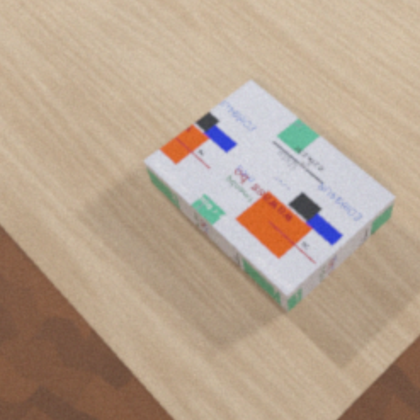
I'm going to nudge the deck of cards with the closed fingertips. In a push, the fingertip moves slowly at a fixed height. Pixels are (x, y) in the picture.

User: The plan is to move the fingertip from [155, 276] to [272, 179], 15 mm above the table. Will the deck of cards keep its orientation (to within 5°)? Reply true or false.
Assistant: true
